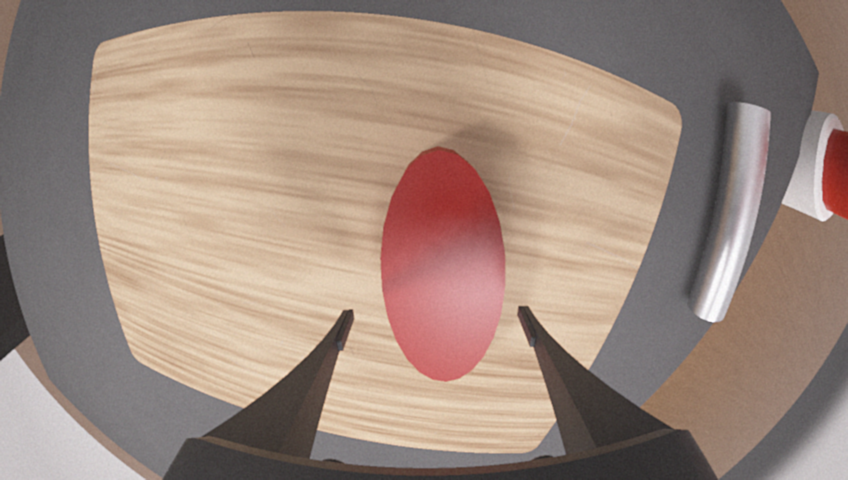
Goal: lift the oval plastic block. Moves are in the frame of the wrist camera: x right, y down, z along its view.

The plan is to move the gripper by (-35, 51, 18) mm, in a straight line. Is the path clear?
Yes.

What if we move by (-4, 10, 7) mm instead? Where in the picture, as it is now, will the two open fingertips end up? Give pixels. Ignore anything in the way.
(348, 332) and (501, 330)

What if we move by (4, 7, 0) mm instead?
(364, 331) and (525, 327)
